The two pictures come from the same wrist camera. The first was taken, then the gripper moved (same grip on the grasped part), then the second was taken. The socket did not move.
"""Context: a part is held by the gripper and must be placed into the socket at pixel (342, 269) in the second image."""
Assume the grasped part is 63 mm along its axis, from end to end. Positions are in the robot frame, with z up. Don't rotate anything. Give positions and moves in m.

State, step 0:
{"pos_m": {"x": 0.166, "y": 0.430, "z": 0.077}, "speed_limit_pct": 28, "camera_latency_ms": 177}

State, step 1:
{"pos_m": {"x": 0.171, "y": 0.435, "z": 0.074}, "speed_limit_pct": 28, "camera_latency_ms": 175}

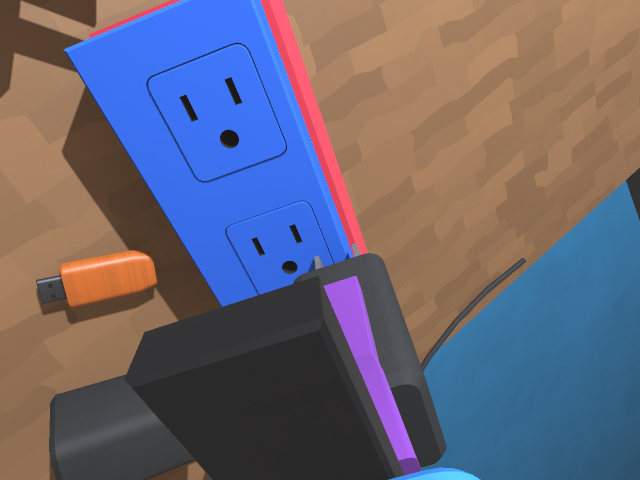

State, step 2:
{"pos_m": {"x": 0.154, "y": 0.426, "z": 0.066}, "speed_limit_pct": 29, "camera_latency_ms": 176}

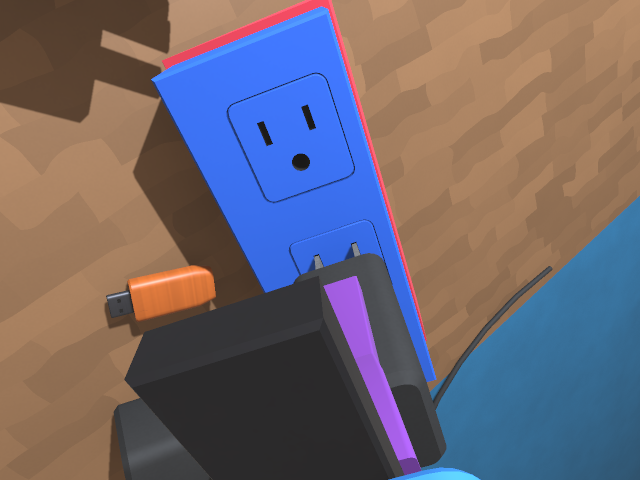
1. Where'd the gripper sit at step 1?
{"x": 0.171, "y": 0.435, "z": 0.074}
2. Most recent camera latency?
176 ms
